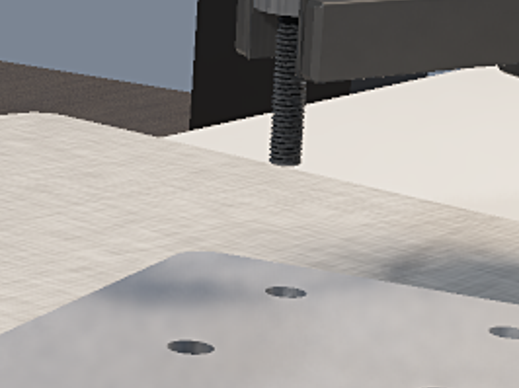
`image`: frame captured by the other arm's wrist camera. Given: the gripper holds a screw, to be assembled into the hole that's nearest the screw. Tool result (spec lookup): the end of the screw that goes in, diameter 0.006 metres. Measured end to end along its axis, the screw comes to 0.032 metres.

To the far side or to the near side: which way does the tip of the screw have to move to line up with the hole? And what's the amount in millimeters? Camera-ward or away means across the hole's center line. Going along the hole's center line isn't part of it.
near side, 3.9 mm
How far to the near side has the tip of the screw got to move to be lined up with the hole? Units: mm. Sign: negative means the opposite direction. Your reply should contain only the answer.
3.9
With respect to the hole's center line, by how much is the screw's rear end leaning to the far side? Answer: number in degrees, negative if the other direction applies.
-5
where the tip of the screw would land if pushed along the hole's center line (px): [274, 285]
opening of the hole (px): [286, 292]
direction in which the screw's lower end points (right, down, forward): [-0.07, 0.92, 0.38]
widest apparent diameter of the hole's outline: 42 px
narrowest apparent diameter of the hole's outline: 11 px
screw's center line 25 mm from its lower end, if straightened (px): [296, 20]
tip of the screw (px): [284, 162]
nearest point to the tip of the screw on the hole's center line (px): [296, 167]
